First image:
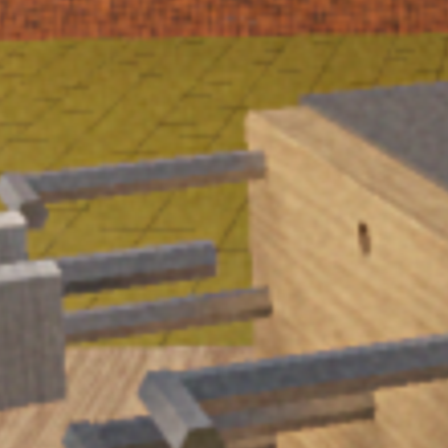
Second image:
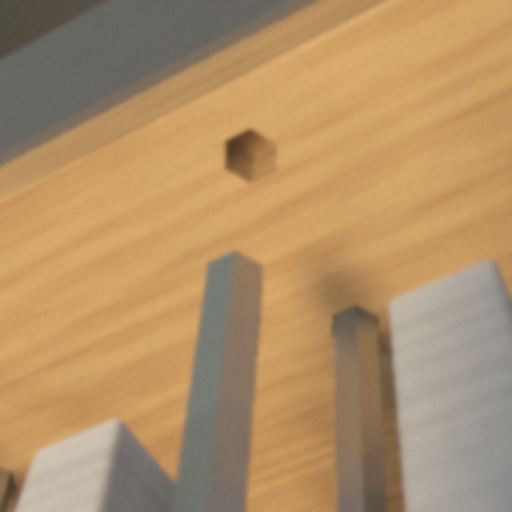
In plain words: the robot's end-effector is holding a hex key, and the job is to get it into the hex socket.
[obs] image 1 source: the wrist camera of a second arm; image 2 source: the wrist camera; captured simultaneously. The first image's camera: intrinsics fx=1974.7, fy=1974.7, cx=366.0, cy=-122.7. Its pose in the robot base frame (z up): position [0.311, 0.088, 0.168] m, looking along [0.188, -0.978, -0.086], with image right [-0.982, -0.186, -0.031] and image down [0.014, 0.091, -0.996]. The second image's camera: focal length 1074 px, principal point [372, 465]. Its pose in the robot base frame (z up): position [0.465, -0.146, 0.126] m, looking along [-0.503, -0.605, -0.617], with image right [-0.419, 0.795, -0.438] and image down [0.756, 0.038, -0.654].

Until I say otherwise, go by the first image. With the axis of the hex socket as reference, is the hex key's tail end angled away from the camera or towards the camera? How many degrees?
0 degrees
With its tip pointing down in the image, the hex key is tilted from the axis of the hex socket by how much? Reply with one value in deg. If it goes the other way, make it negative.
0
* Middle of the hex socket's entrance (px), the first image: [364, 239]
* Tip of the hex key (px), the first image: [214, 257]
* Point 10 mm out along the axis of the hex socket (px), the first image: [308, 246]
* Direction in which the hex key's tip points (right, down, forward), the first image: [0.94, -0.06, 0.32]
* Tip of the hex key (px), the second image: [235, 274]
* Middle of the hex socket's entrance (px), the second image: [250, 156]
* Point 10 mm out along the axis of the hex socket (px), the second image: [246, 196]
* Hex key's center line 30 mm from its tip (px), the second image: [214, 469]
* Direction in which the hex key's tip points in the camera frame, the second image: [-0.03, -0.68, 0.74]
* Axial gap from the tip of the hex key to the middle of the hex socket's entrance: 27 mm
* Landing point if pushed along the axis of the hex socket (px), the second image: [248, 157]
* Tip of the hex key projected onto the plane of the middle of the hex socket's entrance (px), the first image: [363, 239]
